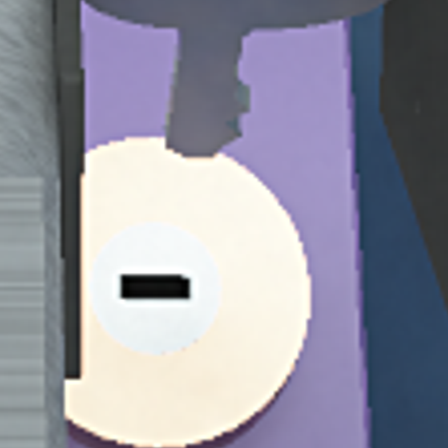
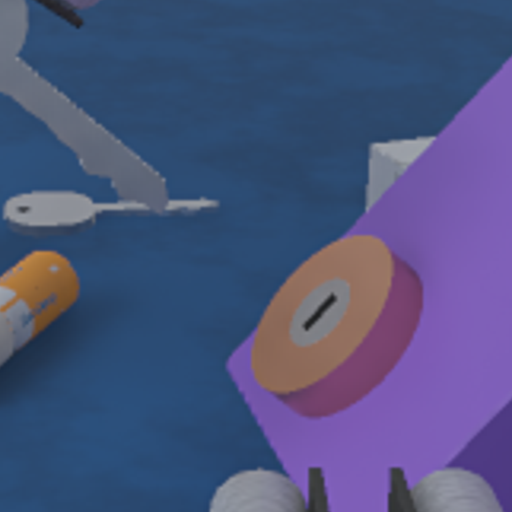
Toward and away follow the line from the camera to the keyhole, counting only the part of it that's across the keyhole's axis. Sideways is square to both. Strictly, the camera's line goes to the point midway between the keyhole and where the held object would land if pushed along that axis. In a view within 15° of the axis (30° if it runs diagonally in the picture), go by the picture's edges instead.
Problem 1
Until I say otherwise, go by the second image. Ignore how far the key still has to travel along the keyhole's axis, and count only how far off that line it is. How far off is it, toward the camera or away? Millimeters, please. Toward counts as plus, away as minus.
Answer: +2.5 mm
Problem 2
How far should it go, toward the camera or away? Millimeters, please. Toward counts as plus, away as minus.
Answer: -2.5 mm
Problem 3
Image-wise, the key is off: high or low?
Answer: Low
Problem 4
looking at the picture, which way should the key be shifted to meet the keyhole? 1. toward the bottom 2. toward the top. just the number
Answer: 2
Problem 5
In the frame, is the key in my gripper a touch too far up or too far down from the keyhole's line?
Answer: down
